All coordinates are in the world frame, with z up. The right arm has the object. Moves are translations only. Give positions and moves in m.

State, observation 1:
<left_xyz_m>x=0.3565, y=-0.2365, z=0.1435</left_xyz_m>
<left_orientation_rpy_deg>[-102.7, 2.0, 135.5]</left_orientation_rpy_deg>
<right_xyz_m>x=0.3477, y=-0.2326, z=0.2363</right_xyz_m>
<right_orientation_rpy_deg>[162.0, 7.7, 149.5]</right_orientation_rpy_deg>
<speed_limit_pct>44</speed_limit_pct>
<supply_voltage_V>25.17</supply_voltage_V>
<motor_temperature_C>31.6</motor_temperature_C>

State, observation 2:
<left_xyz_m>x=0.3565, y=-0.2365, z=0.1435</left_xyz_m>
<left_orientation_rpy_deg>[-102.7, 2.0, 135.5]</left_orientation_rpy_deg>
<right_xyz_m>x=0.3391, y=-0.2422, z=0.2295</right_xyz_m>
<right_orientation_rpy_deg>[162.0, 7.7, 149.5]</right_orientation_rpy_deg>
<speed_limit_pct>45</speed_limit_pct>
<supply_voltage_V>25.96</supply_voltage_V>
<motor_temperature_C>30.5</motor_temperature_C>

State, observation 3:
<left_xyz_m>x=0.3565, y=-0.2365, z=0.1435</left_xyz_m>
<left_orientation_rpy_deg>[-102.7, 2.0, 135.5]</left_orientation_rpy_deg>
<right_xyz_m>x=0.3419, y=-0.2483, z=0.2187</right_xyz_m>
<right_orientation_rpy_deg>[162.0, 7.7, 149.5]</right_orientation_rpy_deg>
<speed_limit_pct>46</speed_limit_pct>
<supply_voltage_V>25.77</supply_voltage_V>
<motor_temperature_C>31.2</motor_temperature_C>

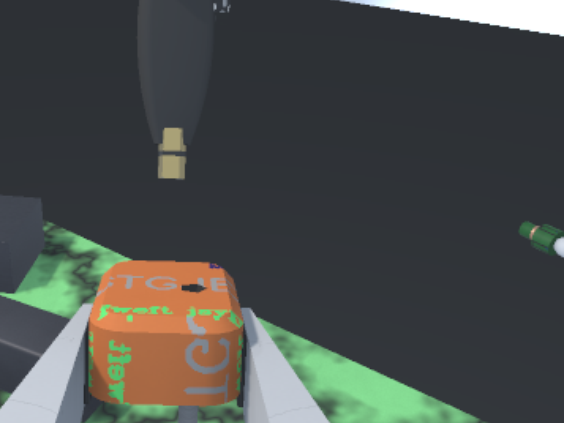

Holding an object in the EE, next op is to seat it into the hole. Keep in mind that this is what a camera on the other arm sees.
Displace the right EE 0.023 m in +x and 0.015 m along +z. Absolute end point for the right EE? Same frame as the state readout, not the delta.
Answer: x=0.3649, y=-0.2483, z=0.2337
